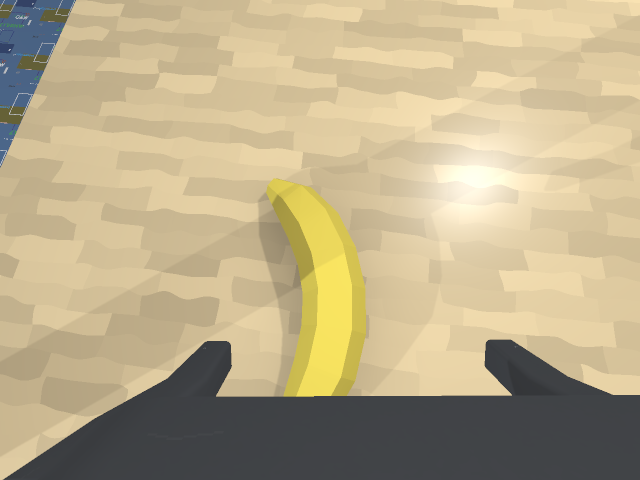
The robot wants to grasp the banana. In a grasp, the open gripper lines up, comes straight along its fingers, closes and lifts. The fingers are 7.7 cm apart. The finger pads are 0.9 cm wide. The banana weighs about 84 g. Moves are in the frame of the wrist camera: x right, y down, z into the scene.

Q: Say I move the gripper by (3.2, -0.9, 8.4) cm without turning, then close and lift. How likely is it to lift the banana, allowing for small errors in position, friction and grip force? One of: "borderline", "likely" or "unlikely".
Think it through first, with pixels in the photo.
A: Open fingertips: (329, 288) and (470, 287)
Their height above the table: 1.4 cm
Way in: a finger hits the banana at (317, 308).
Answer: unlikely

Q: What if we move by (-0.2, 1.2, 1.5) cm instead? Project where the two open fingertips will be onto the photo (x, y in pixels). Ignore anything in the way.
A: (236, 375) and (459, 374)

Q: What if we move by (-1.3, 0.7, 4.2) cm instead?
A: (225, 338) and (407, 337)

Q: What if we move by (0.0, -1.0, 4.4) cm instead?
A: (257, 298) and (436, 297)
